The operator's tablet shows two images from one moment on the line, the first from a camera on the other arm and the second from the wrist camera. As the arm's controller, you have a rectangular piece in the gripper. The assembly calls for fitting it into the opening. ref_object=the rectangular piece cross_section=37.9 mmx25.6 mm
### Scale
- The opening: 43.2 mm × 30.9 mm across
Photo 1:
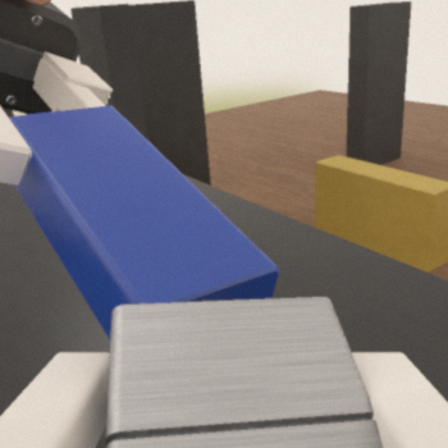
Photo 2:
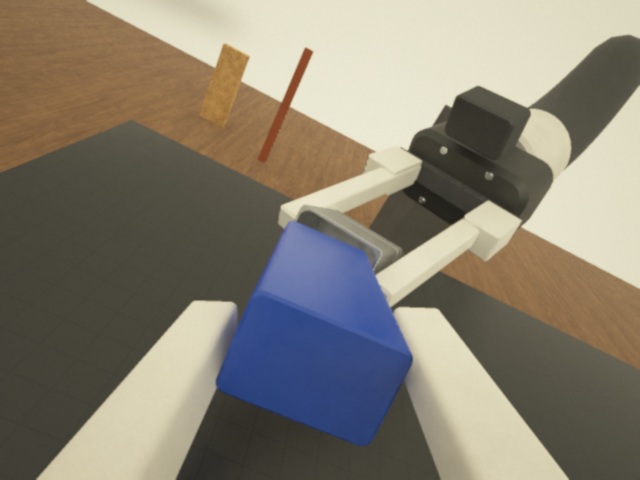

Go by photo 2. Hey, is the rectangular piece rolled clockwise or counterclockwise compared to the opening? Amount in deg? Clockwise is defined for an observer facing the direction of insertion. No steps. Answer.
Counterclockwise, 4°

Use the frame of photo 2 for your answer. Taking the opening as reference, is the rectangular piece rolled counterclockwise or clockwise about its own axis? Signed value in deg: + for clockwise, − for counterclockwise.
-4

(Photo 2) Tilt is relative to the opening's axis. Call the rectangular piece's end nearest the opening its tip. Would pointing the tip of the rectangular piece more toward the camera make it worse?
No

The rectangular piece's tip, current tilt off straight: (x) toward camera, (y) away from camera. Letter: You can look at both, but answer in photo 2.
y

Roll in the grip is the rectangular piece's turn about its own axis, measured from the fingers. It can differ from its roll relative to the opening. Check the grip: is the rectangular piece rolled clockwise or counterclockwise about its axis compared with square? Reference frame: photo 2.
Clockwise

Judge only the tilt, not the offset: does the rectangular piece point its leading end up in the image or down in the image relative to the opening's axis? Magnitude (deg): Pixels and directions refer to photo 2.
Up, 14°

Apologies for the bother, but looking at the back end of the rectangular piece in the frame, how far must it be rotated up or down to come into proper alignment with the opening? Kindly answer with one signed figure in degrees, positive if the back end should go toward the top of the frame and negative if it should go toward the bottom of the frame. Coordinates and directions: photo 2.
+14°
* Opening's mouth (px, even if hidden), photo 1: [220, 353]
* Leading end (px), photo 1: [211, 327]
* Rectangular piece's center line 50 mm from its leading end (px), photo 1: [121, 216]
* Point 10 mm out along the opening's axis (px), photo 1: [215, 321]
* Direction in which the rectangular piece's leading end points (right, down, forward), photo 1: [0.56, 0.57, -0.61]
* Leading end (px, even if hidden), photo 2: [317, 261]
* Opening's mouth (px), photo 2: [324, 257]
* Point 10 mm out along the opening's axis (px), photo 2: [315, 258]
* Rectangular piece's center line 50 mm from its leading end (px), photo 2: [316, 299]
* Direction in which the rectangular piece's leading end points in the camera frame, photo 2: [0.00, -0.20, 0.98]
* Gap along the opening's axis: 9.1 mm
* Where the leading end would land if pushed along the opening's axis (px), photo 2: [325, 260]
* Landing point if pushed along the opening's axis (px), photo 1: [215, 357]
